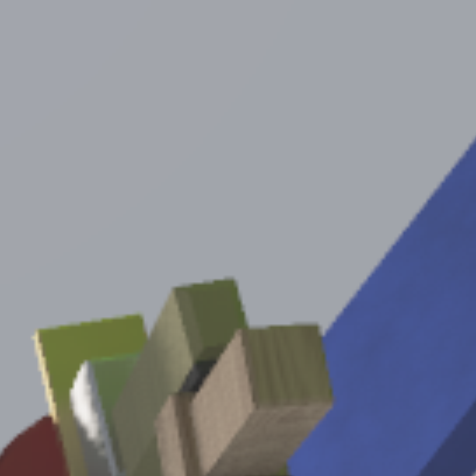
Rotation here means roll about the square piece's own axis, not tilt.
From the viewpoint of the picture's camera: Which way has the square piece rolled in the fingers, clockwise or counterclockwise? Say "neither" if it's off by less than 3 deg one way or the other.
clockwise
